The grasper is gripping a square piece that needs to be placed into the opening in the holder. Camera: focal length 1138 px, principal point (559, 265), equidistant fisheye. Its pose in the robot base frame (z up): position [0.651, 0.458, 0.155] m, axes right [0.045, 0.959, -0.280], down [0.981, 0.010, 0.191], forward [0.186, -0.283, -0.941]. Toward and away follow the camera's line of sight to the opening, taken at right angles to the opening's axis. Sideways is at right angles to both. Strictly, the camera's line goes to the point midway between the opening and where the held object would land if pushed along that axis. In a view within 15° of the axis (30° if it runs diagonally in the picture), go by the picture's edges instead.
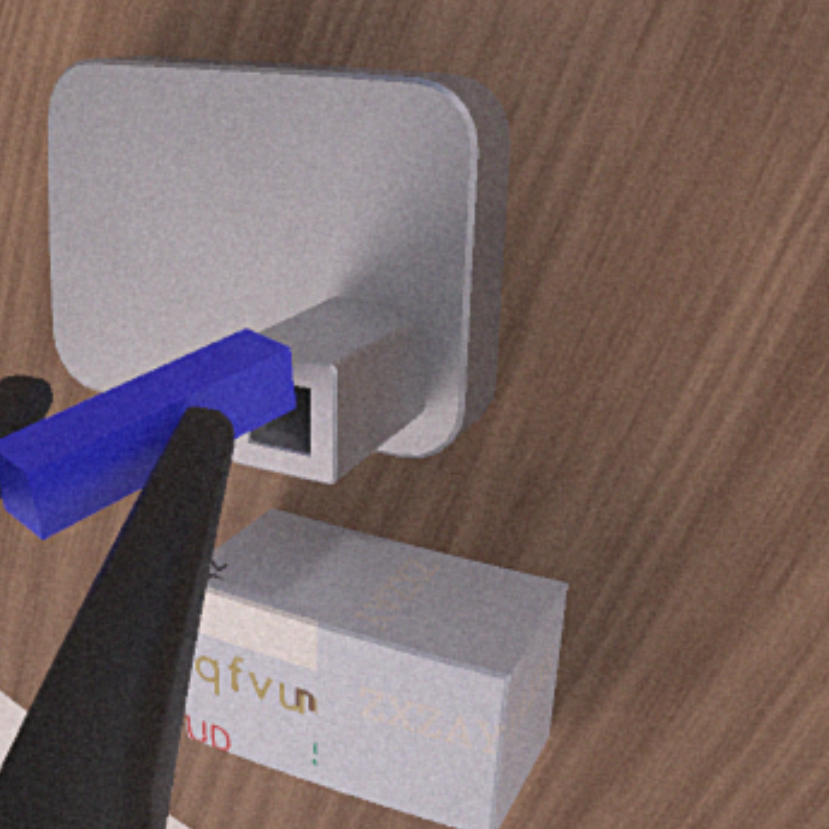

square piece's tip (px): (270, 367)
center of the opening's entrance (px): (278, 415)
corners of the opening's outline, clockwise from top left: (249, 377), (309, 388), (309, 454), (250, 441)
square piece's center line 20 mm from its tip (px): (131, 435)
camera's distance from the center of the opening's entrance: 13.9 cm
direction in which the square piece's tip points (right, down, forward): [0.58, -0.30, 0.76]
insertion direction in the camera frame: [0.28, -0.19, 0.94]
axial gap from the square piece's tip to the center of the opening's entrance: 4 mm
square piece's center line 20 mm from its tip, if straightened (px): (172, 420)
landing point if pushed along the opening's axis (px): (286, 358)
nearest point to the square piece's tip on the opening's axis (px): (263, 425)
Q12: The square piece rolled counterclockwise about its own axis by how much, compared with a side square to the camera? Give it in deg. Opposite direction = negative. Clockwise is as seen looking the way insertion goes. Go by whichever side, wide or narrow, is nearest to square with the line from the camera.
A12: -34
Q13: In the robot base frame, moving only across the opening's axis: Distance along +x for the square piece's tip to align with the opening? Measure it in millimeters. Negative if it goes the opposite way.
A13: 7
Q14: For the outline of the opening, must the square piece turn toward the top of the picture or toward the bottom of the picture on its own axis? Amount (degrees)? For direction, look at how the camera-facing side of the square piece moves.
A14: 2 deg up
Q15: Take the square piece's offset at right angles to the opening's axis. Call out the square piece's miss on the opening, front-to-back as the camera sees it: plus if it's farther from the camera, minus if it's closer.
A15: -5 mm
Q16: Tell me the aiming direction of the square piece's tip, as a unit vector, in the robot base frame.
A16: [-0.13, 0.34, -0.93]
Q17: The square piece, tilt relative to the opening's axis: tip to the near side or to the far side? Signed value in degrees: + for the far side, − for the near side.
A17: -21
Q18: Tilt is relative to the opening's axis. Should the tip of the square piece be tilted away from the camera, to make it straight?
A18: Yes
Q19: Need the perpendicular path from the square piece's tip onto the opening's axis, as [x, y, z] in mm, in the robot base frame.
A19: [7.2, -1.9, 0.0]
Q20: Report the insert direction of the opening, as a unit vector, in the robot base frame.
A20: [0.00, 0.00, -1.00]
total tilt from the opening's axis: 21 deg
